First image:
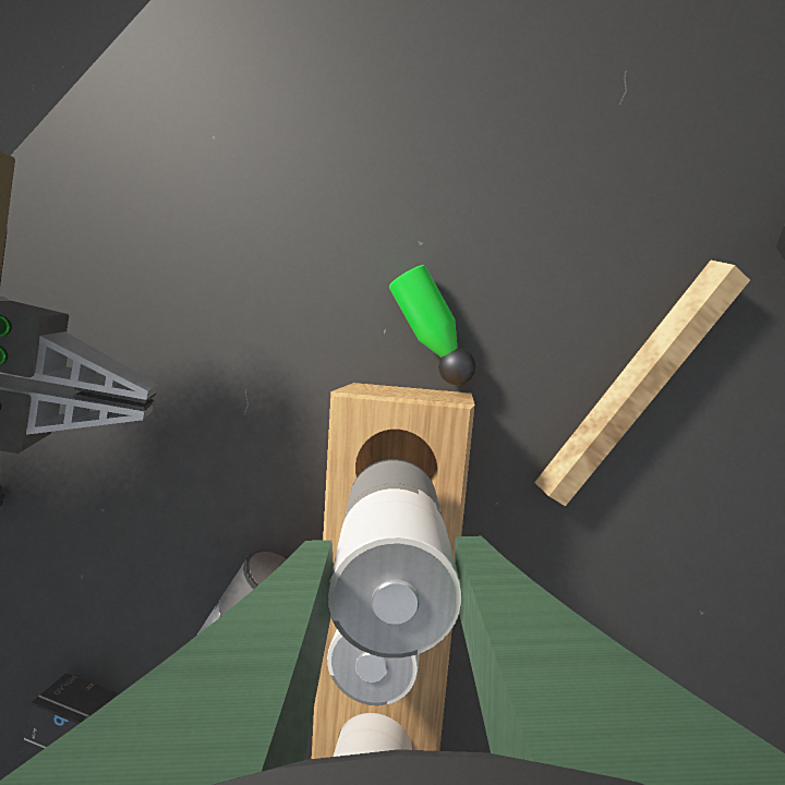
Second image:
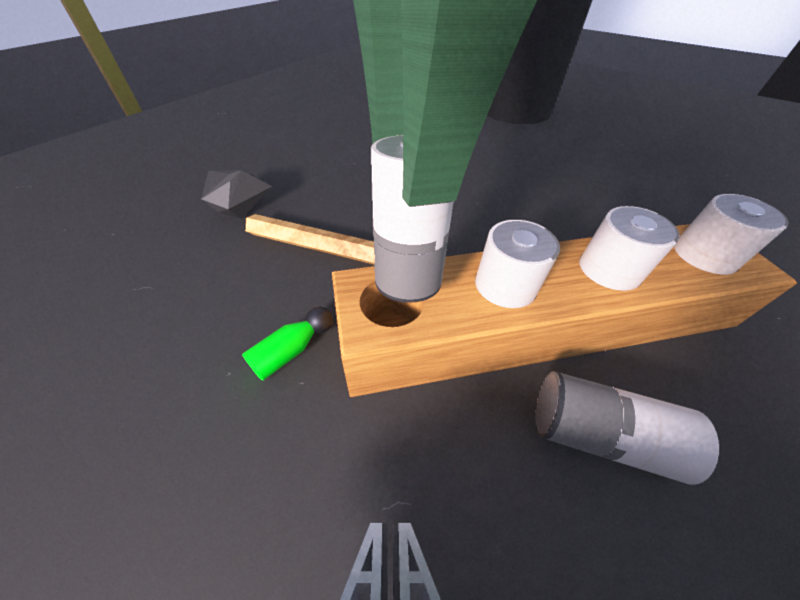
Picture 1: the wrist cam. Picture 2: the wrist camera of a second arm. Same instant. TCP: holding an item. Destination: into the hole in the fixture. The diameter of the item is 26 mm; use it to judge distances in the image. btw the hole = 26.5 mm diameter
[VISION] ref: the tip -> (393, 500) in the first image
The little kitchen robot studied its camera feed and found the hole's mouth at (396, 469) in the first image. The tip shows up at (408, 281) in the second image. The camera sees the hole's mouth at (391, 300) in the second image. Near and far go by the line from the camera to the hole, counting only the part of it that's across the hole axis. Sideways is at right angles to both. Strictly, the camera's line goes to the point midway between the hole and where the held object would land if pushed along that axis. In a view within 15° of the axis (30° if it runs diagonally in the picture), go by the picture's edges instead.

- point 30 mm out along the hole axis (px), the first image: (380, 502)
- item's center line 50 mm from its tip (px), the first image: (395, 600)
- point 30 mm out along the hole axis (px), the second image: (392, 244)
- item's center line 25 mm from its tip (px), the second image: (411, 223)
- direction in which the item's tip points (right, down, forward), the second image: [-0.01, 0.75, 0.66]
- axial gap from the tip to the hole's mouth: 9.4 mm
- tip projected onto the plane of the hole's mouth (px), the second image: (407, 296)
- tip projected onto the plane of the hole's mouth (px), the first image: (397, 490)
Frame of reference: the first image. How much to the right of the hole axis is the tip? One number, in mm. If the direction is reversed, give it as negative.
2.9
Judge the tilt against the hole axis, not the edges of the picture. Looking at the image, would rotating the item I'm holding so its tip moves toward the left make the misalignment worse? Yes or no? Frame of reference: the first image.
Yes
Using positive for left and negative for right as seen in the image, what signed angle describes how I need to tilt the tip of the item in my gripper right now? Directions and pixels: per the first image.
-9°
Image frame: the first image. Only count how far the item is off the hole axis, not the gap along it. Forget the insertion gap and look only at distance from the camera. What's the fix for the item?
Move it toward the camera.
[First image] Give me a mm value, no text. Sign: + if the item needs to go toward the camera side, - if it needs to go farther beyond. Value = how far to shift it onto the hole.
6.0
